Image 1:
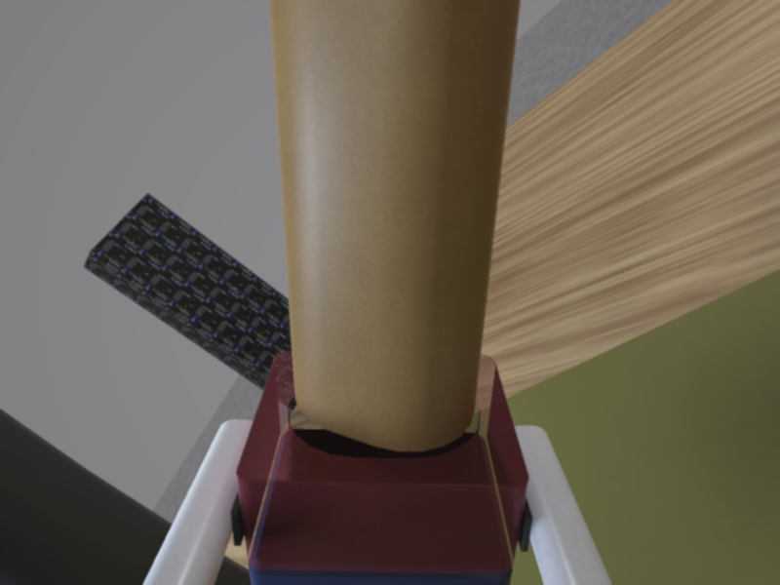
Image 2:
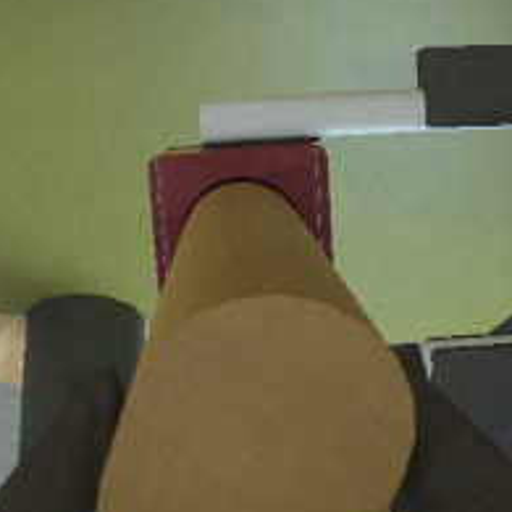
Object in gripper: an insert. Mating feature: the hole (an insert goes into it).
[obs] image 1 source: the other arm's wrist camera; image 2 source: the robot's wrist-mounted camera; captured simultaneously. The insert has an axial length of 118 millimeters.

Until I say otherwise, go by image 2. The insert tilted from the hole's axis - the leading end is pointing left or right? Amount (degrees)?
0°
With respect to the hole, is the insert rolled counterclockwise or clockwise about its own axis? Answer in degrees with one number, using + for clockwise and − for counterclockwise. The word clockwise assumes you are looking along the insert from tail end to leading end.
+25
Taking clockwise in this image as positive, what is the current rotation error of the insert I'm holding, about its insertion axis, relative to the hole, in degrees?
+25°
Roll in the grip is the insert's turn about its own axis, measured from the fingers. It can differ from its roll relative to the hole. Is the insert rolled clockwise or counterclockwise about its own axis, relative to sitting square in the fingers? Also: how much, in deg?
25° clockwise
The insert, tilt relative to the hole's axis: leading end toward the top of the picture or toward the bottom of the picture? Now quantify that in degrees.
0°
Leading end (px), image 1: [383, 397]
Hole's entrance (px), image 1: [384, 407]
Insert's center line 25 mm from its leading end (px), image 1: [385, 300]
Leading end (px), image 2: [235, 262]
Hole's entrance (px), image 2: [244, 260]
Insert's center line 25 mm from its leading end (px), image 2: [237, 284]
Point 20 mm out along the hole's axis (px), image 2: [247, 277]
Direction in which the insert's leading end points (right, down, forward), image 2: [-0.05, -0.19, 0.98]
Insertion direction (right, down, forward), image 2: [-0.05, -0.19, 0.98]
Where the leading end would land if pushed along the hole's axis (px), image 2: [235, 261]
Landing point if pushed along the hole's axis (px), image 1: [383, 400]
